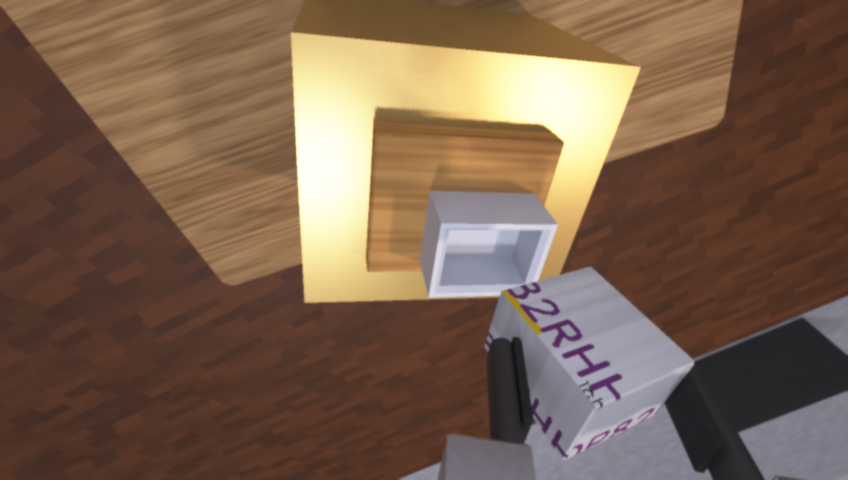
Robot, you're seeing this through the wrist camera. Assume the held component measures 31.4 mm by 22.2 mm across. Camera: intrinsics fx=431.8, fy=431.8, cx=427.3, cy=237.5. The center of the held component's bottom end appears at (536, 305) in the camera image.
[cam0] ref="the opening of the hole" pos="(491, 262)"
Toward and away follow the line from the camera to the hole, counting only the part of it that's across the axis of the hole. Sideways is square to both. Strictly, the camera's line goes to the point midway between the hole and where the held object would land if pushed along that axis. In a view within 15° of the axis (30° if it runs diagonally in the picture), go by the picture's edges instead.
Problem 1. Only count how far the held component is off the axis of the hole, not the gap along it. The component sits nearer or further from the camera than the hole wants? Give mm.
Nearer, 10.0 mm.
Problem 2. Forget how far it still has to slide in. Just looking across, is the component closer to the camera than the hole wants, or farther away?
closer
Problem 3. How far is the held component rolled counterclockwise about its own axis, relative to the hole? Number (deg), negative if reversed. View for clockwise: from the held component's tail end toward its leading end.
1
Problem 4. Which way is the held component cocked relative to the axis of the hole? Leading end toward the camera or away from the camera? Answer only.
Toward
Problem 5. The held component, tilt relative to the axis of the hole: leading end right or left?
Left
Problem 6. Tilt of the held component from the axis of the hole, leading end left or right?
Left
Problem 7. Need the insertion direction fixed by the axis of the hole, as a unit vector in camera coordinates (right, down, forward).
[-0.17, -0.58, 0.80]
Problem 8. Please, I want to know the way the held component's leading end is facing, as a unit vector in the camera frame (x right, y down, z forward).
[-0.43, -0.58, 0.69]
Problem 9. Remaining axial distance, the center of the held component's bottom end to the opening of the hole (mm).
35.2 mm
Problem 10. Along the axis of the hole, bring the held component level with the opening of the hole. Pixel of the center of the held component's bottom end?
(499, 235)
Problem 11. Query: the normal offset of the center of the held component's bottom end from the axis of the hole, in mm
12.2 mm
